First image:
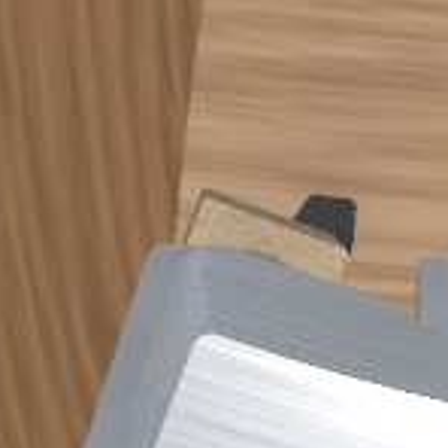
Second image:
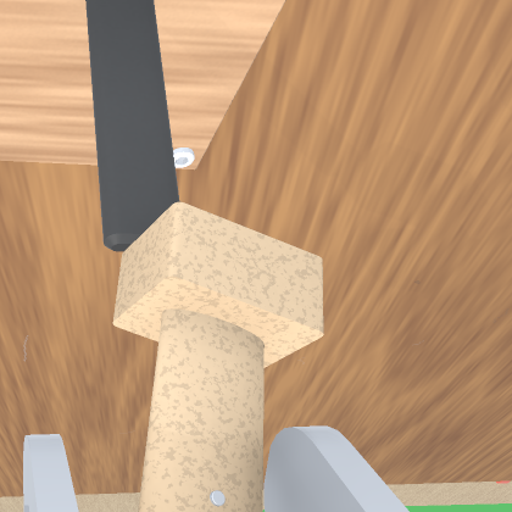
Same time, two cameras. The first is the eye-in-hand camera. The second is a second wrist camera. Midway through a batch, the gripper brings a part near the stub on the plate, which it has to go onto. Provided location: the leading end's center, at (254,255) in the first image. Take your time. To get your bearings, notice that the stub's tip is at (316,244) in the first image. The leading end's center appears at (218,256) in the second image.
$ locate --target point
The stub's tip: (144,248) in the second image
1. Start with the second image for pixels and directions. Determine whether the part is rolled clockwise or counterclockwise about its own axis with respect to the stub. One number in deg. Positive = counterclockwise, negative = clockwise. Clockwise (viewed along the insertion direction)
-15
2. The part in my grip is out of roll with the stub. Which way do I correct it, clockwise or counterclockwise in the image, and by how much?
Counterclockwise, by 15°.
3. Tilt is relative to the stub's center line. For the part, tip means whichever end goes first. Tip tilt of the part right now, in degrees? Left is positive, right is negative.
-10°
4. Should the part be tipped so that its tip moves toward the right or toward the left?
Its tip should move toward the left.
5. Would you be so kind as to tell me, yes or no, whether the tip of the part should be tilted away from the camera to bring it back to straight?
No
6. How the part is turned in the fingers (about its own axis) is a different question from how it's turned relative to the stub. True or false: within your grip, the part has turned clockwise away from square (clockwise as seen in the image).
True
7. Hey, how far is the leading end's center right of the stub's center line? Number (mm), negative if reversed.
+9
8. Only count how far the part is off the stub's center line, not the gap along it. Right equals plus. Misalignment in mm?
9 mm
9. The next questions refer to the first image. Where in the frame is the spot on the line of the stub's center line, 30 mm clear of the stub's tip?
(303,278)
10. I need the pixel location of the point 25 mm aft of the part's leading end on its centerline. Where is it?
(267,294)
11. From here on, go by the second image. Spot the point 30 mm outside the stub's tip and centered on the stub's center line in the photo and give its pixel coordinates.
(165,457)
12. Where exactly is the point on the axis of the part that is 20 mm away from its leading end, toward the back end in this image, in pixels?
(209,388)
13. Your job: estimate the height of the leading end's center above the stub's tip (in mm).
2
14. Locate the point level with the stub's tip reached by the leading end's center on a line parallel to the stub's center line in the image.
(216,241)
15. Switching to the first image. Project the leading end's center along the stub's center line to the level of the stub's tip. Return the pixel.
(256,252)
